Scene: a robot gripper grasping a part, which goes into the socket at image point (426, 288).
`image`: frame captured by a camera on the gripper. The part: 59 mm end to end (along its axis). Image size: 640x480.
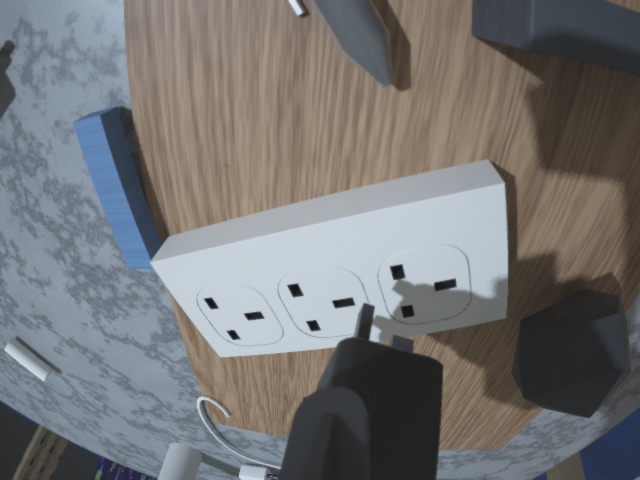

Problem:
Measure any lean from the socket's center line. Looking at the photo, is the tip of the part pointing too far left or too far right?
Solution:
It's pointing too far right.

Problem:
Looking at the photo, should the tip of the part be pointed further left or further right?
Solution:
It should be pointed further left.

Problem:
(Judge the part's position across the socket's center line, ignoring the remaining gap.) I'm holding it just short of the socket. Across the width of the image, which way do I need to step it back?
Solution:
To the right.

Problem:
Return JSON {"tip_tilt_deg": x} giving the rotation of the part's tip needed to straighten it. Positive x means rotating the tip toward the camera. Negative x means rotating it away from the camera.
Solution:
{"tip_tilt_deg": -3}

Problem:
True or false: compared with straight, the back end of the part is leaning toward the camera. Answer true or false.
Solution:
false

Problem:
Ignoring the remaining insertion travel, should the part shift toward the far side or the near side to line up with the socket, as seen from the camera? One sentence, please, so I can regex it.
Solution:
It should shift toward the near side.

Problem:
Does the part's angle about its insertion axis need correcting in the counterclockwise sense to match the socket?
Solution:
Yes.

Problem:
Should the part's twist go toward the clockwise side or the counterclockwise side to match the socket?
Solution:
counterclockwise

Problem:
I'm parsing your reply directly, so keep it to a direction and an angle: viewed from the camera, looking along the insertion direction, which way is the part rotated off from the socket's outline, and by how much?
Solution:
clockwise 32°
